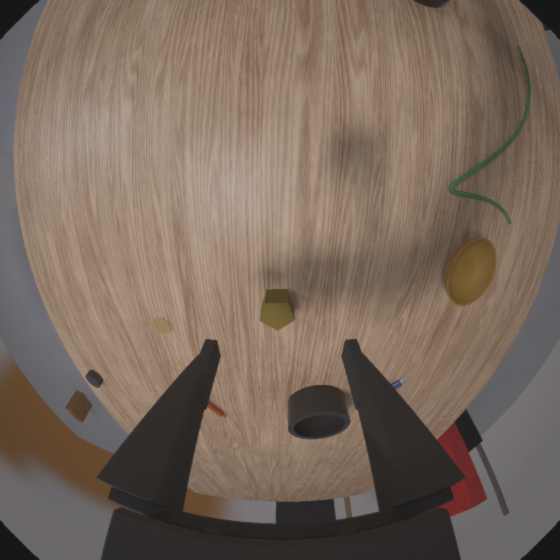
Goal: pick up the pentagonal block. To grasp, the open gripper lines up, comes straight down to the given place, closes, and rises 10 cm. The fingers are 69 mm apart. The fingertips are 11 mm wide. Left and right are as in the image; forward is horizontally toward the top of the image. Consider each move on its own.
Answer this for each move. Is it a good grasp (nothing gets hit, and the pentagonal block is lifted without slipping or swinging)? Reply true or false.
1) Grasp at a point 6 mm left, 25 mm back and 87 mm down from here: false
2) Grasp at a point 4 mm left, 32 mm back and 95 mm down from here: true
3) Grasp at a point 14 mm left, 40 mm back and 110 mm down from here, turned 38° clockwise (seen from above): true
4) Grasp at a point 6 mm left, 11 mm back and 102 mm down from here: false
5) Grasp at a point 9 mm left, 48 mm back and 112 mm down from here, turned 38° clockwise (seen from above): true
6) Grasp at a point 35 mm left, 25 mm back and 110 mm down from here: false
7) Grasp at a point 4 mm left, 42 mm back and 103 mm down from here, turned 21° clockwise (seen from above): true
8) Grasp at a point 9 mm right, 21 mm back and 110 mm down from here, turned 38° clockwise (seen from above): false
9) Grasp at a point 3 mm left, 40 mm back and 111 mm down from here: true
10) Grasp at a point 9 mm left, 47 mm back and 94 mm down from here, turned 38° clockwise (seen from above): true
